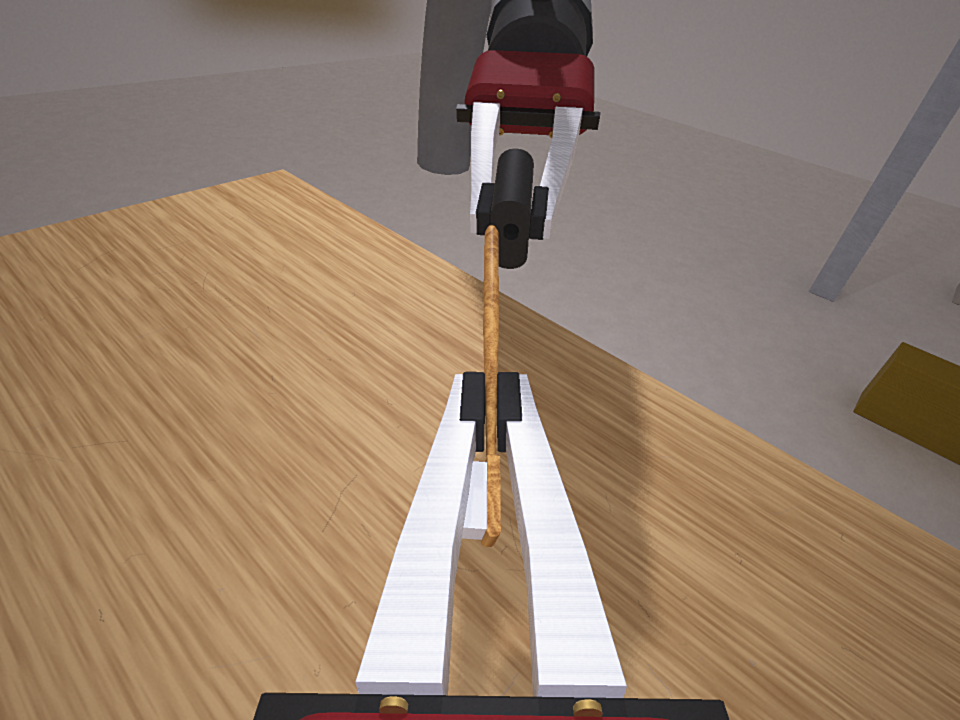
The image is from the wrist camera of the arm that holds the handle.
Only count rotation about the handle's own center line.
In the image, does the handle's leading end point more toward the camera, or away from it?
Away
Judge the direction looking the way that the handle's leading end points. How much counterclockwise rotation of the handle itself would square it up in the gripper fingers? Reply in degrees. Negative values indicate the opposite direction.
9.6
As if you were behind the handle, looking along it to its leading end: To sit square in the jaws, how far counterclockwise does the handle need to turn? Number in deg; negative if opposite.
9.6
